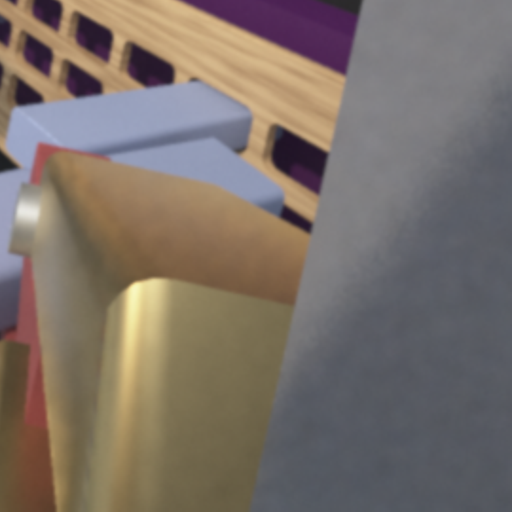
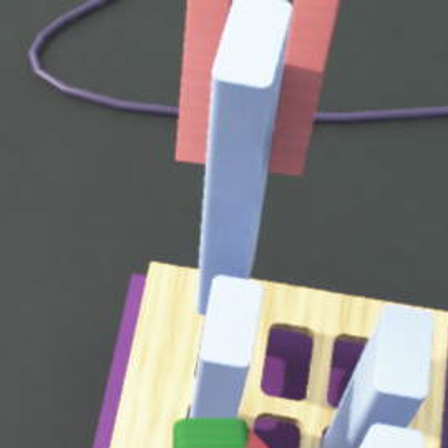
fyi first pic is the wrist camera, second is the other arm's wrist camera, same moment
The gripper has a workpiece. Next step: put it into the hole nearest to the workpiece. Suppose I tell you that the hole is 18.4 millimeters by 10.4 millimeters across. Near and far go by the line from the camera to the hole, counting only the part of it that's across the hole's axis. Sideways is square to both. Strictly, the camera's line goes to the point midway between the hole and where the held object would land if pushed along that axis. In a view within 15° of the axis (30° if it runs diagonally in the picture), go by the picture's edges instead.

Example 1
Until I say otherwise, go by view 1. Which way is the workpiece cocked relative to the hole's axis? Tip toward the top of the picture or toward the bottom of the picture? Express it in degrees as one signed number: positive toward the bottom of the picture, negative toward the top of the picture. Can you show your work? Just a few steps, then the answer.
Tip at [239, 184]
30 mm back along its center line: [115, 215]
If it were straight, that would be at [115, 223]
The difference has a component of 7.6 px toward the top of the picture
At about 7.96 px/mm, that's 7.6 / 7.96 = 1.0 mm
Its back end leans asin(1.0 / 30) = 2° that way, so its tip points toward the bottom of the picture
Answer: 2
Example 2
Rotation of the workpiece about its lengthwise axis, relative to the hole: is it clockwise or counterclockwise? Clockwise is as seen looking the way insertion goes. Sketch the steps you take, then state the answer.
Across its tip, its midline runs from [232, 207] to [246, 161]
Matched to the hole, that would run from [234, 208] to [245, 160]
So it's rolled about 4° clockwise
Answer: Clockwise
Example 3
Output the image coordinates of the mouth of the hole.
[304, 167]
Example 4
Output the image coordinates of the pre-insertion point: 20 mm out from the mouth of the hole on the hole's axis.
[244, 186]
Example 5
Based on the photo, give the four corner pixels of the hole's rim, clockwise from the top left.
[270, 119], [354, 166], [342, 220], [260, 167]
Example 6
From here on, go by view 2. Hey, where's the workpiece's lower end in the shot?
[225, 283]
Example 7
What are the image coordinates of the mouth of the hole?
[223, 349]
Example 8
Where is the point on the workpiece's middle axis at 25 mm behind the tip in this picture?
[233, 209]
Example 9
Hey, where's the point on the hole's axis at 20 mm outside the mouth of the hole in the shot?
[232, 302]
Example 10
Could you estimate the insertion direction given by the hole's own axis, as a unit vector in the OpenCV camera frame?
[0.00, 0.43, 0.91]
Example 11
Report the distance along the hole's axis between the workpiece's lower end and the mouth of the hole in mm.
24.1 mm
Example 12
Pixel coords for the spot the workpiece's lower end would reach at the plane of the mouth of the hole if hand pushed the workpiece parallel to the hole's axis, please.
[214, 341]
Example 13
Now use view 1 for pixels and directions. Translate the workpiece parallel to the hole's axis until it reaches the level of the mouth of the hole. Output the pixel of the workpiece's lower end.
[313, 160]
